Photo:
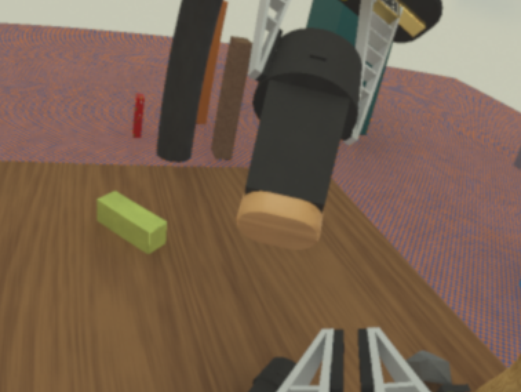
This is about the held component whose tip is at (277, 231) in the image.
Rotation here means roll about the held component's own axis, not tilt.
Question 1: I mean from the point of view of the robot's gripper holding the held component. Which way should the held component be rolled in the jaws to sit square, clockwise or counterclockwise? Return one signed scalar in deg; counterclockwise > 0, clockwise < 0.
+28.6

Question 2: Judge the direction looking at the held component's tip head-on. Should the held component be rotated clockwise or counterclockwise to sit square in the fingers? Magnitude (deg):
28.6 degrees clockwise
